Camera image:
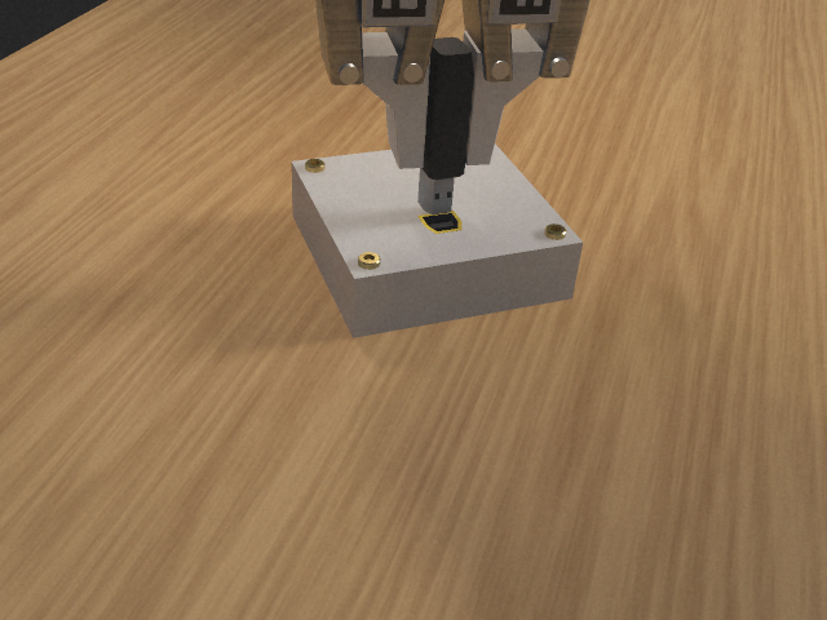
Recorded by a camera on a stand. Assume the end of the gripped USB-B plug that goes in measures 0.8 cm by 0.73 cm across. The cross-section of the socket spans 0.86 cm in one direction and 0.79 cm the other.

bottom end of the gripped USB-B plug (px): (436, 207)
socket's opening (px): (442, 222)
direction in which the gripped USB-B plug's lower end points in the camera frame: [-0.06, 0.80, 0.60]
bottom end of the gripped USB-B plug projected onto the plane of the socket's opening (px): (435, 214)
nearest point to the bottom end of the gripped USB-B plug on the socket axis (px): (442, 215)
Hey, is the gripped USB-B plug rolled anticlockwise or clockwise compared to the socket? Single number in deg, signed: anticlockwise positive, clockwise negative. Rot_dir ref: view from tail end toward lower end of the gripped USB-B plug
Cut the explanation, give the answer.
1
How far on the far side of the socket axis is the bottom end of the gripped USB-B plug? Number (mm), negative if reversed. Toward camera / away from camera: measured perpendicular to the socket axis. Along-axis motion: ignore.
4
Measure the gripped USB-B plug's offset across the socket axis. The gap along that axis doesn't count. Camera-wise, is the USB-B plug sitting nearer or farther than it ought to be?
farther
